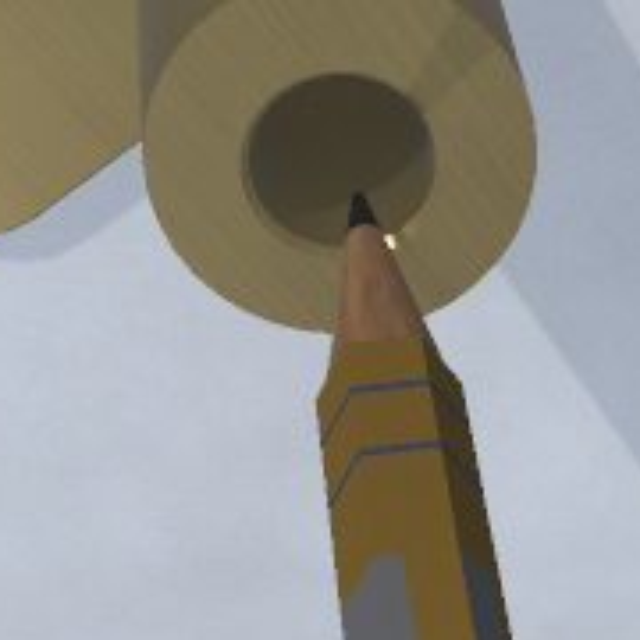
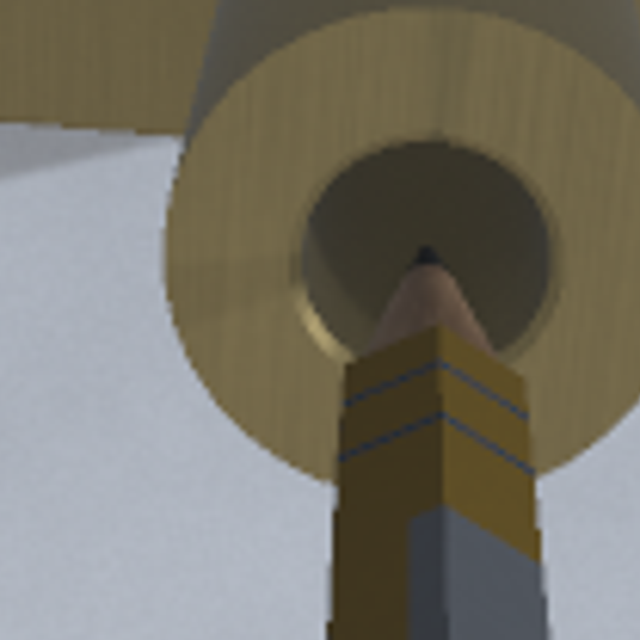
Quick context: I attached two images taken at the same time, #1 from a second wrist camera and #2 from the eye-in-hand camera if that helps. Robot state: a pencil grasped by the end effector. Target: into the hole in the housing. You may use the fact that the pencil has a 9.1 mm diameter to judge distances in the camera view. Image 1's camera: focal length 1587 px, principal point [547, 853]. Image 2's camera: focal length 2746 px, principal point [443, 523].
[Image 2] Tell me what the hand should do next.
It's lined up and straight, so slide it straight in.
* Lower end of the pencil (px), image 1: [358, 198]
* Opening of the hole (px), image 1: [344, 170]
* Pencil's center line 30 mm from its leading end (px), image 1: [406, 506]
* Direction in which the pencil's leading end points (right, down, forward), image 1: [-0.16, -0.82, 0.55]
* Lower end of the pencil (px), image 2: [427, 254]
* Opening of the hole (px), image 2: [426, 265]
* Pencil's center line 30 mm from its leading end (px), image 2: [432, 522]
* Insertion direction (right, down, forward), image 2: [-0.01, -0.45, 0.89]
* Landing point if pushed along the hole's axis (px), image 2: [427, 241]
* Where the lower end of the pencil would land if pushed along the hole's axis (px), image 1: [356, 183]
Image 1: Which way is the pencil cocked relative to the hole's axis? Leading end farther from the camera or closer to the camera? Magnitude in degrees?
Closer, 0.2°
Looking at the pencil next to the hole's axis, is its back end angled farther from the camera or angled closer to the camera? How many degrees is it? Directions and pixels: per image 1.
Farther, 0.2°
